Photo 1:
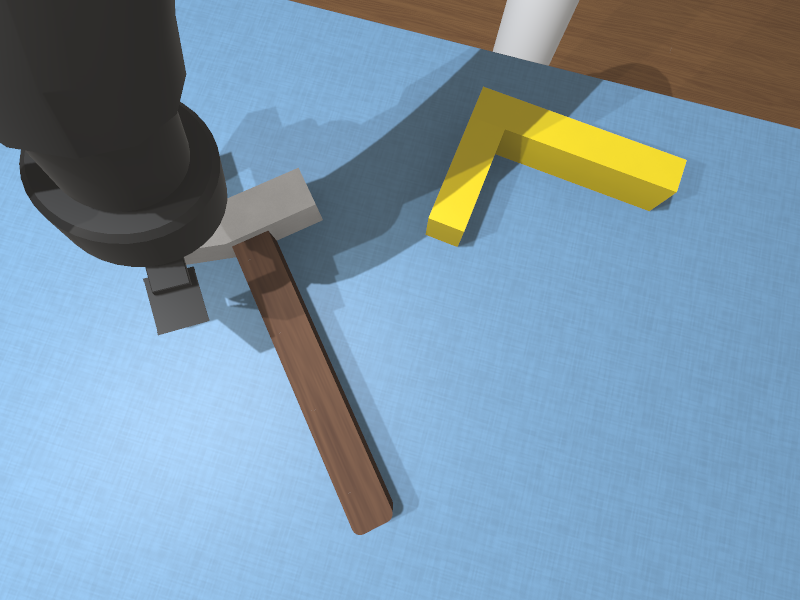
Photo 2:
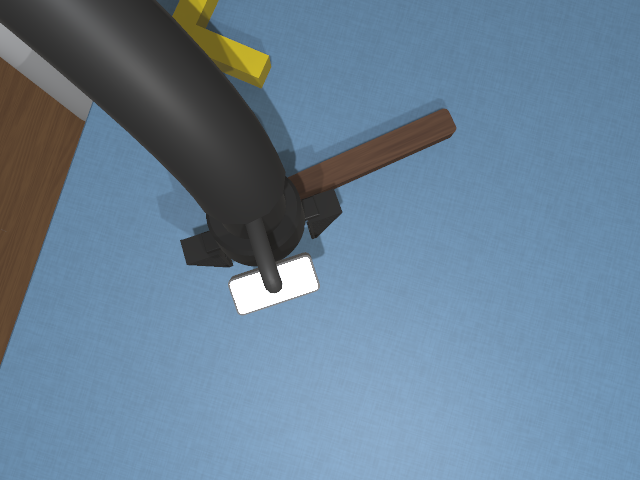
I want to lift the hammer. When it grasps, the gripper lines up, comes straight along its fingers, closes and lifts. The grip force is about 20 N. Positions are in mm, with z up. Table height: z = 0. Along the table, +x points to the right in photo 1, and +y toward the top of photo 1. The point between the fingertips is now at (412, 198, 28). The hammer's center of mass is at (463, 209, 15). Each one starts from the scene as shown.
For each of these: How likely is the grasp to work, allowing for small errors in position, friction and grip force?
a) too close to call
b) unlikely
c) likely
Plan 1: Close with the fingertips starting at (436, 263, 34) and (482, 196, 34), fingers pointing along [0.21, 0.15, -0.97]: b
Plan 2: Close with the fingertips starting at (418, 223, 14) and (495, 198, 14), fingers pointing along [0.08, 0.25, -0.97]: b
